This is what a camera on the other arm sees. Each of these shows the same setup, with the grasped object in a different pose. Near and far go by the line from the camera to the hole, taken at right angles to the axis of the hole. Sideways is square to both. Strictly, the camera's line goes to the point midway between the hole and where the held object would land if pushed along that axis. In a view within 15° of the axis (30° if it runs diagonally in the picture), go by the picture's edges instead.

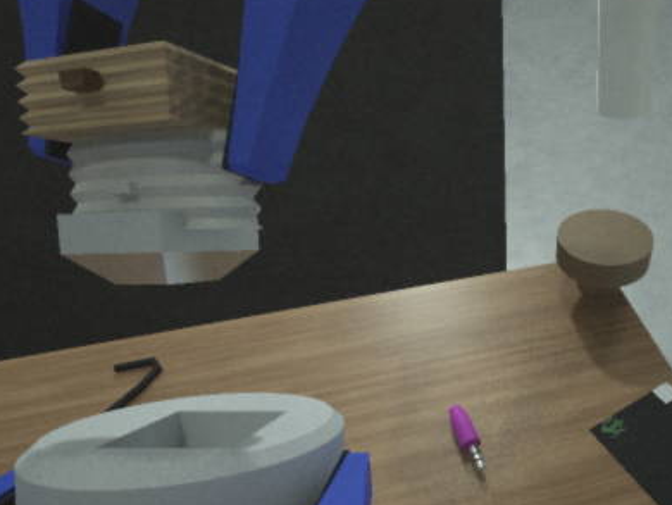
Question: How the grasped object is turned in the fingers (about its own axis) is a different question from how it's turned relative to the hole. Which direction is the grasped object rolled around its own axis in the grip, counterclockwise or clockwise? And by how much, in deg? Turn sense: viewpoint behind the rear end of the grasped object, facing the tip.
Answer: 1 degree counterclockwise
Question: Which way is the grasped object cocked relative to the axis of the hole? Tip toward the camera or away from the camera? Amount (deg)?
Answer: 1 degree away
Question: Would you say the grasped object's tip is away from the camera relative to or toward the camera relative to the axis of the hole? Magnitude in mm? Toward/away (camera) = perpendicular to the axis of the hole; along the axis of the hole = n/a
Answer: 4.2 mm away

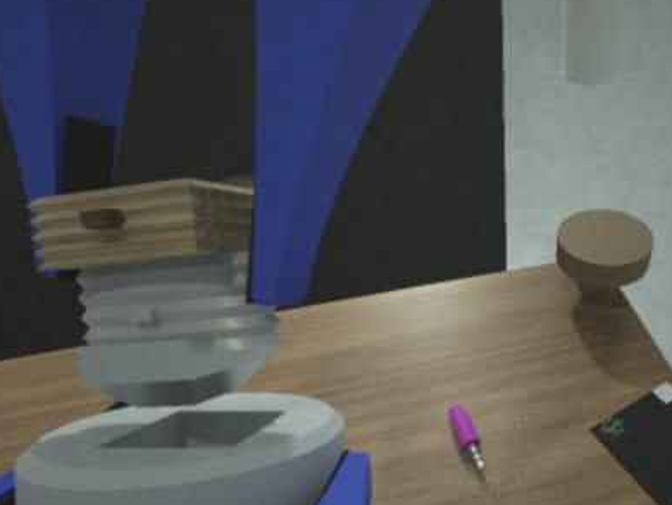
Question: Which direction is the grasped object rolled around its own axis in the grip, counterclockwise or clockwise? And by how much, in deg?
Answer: 1 degree counterclockwise
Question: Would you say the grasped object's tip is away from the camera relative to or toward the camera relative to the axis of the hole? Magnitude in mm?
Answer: 2.1 mm away

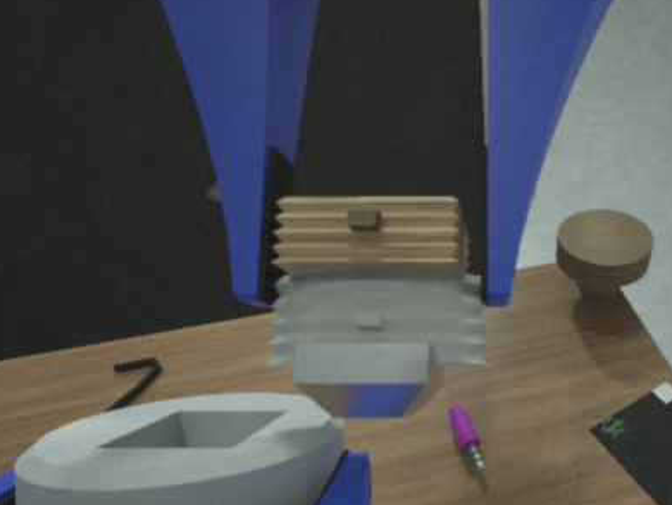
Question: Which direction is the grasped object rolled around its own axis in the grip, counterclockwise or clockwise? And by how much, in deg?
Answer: 0 degrees
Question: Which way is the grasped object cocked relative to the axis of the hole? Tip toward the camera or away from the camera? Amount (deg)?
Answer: 13 degrees toward
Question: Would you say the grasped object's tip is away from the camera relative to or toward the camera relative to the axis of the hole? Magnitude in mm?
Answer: 15.1 mm toward

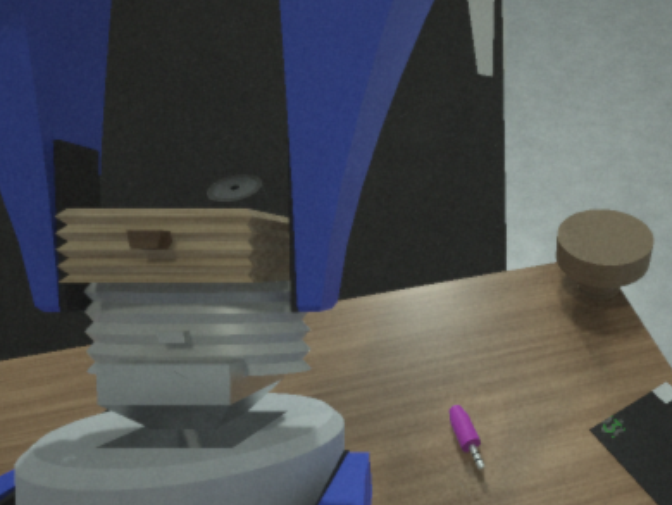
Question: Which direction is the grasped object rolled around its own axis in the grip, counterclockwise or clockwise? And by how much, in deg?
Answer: 0 degrees
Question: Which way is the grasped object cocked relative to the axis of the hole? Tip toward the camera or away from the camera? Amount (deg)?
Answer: 0 degrees
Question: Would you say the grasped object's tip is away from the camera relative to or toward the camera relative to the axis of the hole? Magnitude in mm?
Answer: 0.0 mm

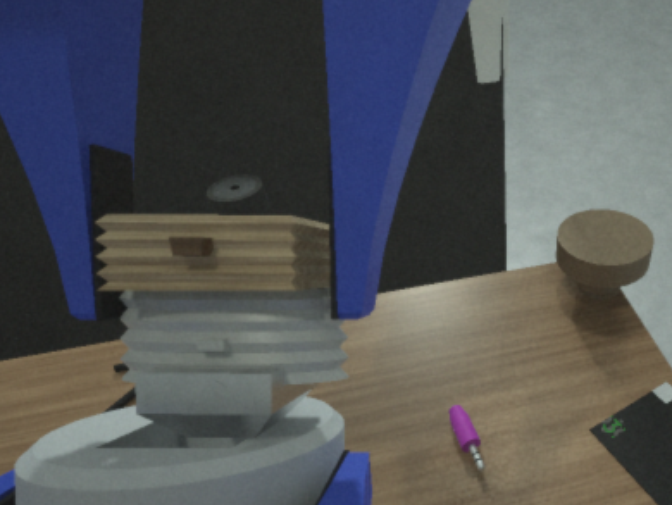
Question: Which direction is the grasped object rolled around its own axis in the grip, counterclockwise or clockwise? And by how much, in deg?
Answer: 0 degrees
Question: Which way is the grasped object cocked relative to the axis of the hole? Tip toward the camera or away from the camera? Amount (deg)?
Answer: 0 degrees
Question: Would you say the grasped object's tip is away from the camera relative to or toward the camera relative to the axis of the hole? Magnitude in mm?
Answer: 4.9 mm toward

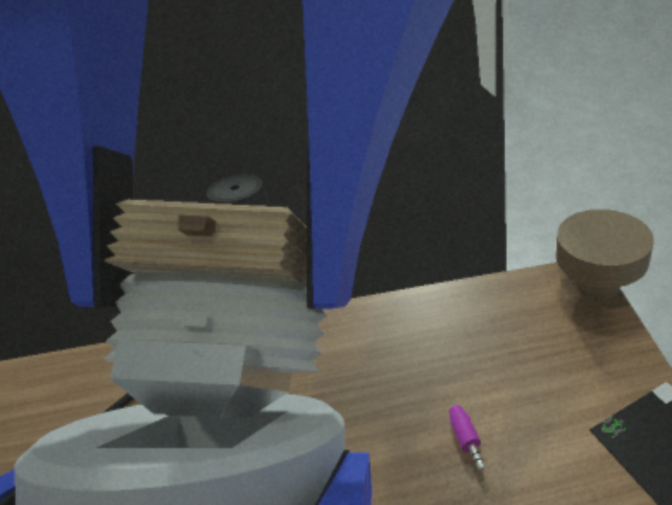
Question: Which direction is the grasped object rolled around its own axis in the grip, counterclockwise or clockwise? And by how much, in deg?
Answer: 0 degrees
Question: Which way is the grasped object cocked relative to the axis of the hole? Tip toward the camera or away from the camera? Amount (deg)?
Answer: 13 degrees toward
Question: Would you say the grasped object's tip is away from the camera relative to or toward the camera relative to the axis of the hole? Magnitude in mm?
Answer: 0.2 mm away

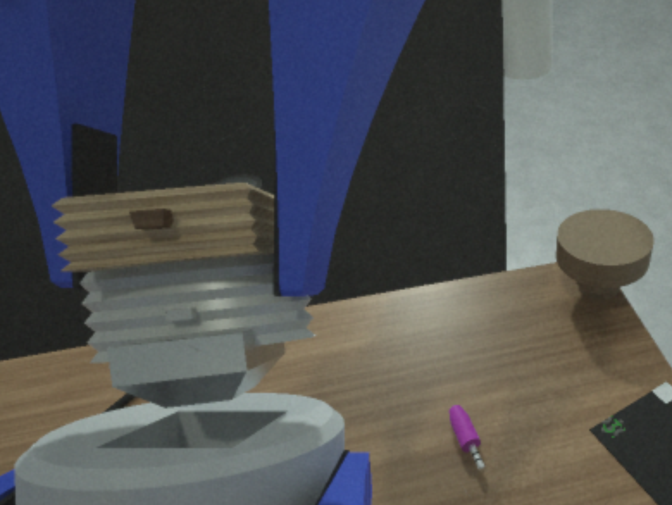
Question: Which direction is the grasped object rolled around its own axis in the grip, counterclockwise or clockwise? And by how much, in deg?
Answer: 11 degrees counterclockwise
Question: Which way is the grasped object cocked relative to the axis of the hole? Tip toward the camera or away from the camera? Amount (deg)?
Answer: 3 degrees toward
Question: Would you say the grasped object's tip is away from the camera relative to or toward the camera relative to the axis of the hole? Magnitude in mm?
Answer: 2.6 mm away

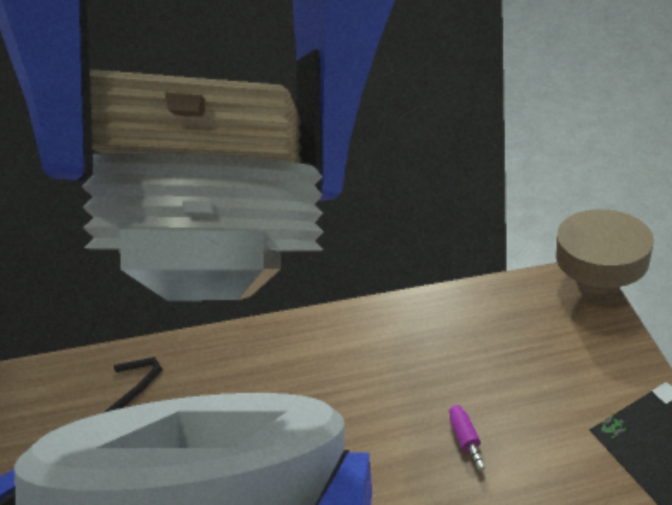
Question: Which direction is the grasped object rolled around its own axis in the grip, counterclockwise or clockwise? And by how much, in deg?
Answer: 29 degrees clockwise
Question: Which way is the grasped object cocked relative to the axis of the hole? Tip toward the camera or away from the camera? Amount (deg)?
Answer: 0 degrees
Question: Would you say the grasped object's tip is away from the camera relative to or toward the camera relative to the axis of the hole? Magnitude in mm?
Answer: 3.3 mm away
